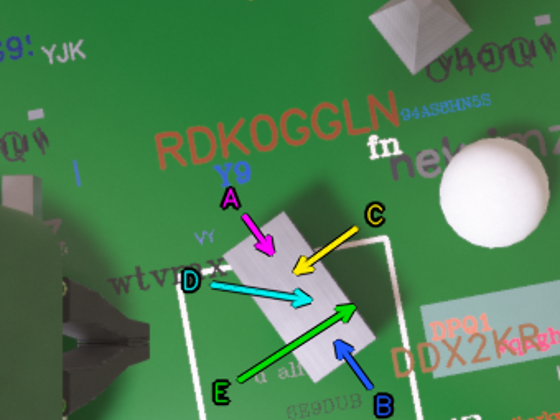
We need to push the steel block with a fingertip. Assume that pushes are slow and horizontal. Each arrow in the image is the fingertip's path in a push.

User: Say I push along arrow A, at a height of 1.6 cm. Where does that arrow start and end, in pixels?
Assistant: From [245, 216] to [270, 252]

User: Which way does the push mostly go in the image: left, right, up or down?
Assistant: down

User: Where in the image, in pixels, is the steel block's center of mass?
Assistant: [303, 298]

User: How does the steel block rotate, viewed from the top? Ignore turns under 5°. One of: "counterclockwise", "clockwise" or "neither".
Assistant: neither
